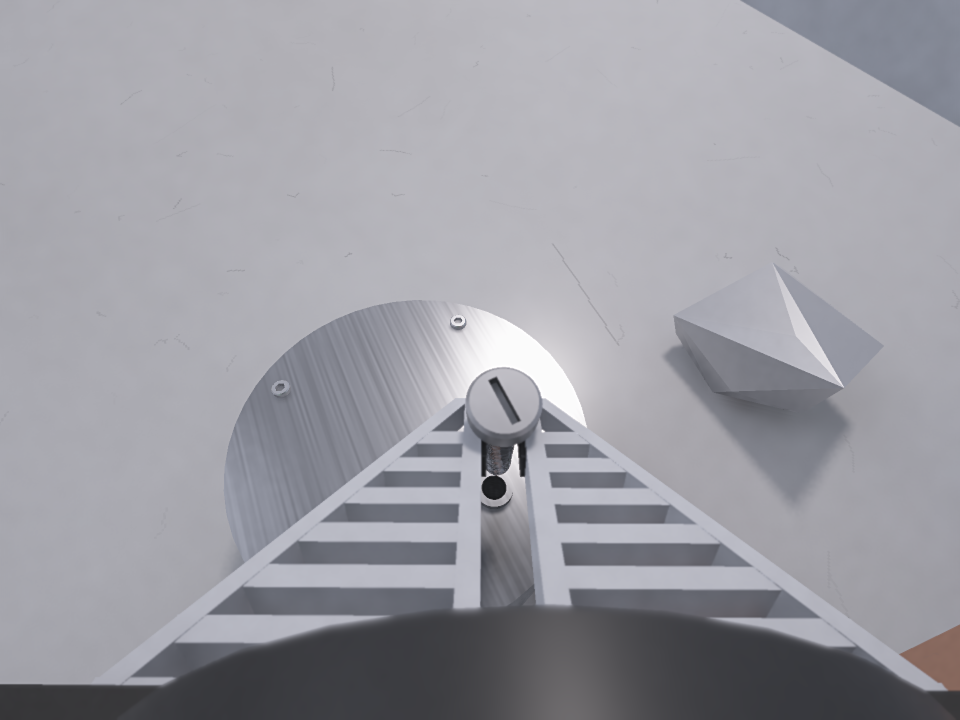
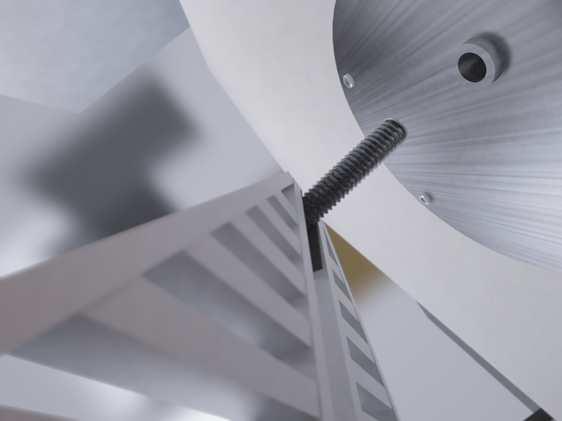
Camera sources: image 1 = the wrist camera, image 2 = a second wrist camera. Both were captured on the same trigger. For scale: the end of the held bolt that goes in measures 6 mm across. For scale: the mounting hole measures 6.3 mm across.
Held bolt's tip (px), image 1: x=496, y=462
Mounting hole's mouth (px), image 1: x=494, y=487
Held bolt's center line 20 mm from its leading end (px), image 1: x=500, y=434
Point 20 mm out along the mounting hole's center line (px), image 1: x=496, y=455
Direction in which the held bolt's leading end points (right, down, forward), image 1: [0.00, 0.44, 0.90]
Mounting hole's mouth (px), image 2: x=471, y=67
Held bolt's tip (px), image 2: x=396, y=129
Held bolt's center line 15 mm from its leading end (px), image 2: x=340, y=180
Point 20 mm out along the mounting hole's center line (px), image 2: x=389, y=130
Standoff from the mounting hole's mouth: 0.019 m
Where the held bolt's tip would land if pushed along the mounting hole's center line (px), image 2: x=476, y=68
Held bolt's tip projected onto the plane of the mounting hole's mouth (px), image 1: x=494, y=491

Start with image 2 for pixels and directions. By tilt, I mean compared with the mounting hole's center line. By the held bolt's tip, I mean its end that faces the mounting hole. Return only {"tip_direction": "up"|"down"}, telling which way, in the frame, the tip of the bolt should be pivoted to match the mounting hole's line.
{"tip_direction": "down"}

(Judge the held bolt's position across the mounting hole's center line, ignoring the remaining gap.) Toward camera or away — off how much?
1 mm toward the camera.

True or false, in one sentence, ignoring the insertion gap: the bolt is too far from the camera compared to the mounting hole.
False, it is not too far from the camera.

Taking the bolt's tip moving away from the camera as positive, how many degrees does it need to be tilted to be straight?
-6°

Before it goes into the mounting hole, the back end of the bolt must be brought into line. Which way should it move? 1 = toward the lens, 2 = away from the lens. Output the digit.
2
